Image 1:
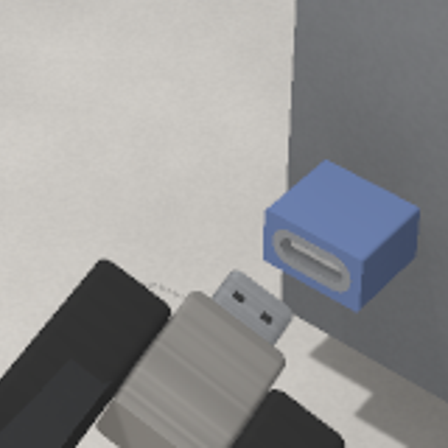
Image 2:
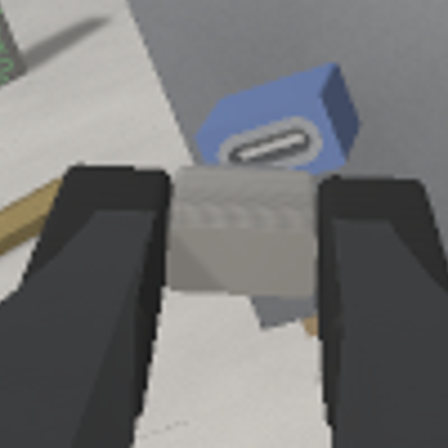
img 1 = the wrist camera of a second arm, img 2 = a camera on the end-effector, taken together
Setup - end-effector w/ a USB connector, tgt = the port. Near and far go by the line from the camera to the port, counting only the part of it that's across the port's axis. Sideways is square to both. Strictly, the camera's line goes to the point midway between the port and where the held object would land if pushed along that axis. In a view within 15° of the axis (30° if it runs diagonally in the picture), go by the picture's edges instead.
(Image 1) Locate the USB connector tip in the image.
(261, 294)

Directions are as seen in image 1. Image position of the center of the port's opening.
(311, 260)

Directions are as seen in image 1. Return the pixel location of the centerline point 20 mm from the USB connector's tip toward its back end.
(173, 419)

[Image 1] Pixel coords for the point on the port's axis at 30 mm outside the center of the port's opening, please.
(132, 421)

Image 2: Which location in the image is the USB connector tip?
(245, 175)

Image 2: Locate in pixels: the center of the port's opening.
(269, 149)

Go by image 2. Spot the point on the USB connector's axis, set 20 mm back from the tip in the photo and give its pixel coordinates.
(242, 244)

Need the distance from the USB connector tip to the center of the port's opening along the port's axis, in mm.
8.1 mm

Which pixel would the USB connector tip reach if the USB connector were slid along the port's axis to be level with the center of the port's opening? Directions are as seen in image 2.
(261, 146)

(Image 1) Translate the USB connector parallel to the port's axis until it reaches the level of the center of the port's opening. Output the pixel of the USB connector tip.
(306, 254)

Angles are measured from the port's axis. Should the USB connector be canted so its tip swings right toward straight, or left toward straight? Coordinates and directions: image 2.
Right

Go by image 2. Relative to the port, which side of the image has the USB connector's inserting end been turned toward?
Left

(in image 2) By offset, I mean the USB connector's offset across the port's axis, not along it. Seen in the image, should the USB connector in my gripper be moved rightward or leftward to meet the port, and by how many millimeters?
Rightward, 0.8 mm

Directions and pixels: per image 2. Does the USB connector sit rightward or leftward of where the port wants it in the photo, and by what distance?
Leftward, 0.8 mm

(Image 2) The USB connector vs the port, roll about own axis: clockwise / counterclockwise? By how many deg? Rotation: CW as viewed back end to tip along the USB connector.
Clockwise, 24°

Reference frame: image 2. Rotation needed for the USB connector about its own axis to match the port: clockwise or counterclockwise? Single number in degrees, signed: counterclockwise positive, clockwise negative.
24

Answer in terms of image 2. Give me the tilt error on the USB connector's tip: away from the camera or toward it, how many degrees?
Away from the camera, 9°

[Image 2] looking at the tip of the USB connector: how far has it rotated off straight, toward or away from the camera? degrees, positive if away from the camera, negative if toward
+9°

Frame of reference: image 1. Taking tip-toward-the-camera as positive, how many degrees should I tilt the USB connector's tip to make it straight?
6 degrees

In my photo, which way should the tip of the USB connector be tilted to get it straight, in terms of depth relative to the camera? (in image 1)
Toward the camera
